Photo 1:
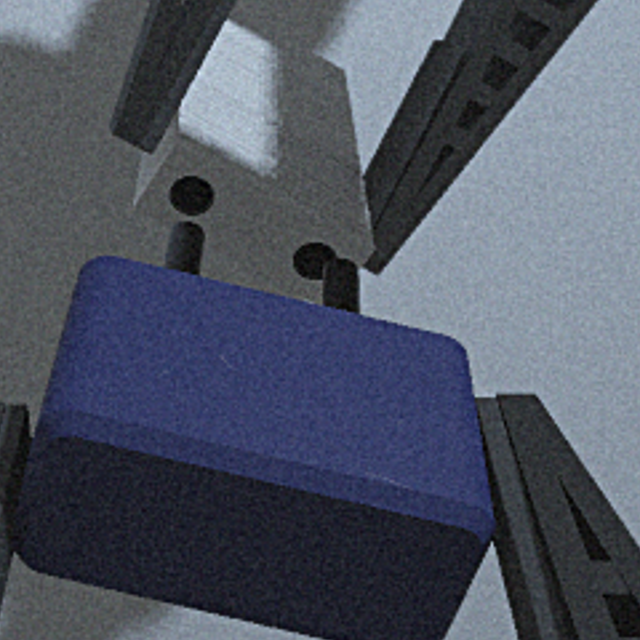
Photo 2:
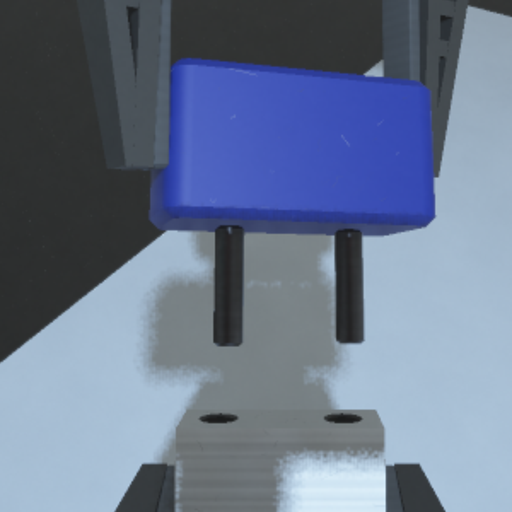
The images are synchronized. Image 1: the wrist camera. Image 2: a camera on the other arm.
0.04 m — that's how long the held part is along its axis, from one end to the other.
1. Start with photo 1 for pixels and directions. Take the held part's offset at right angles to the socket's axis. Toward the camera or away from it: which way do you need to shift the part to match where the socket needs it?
Away
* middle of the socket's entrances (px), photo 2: [280, 418]
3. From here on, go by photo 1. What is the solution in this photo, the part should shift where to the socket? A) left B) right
A
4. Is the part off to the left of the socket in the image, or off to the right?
It's off to the right.
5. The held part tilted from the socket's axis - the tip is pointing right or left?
right
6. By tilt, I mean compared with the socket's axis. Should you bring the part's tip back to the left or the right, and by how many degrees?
The left, 3°
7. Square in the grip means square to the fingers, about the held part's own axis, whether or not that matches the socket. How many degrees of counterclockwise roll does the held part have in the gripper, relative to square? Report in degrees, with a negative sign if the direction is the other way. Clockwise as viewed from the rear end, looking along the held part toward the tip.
-15
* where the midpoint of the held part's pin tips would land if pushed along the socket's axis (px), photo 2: [290, 426]
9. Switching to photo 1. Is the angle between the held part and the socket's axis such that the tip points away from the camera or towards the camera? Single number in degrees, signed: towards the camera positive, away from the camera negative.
5
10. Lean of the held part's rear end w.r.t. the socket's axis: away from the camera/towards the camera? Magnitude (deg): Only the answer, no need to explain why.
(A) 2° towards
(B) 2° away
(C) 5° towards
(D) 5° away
D
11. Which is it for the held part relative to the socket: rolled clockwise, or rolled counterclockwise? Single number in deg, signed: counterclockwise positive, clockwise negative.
17
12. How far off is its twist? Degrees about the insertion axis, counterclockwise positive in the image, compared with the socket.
+17
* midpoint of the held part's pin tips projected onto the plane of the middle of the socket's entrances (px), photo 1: [263, 196]
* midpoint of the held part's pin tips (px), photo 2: [290, 344]
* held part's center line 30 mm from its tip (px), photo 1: [251, 459]
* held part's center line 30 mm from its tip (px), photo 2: [290, 147]
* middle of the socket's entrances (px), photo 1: [254, 229]
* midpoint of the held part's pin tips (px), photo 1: [264, 251]
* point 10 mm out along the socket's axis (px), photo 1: [254, 276]
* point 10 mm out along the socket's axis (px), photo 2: [280, 351]
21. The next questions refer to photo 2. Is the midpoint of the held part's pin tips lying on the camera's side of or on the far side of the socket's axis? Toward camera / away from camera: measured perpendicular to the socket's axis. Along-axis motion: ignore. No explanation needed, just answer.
camera's side
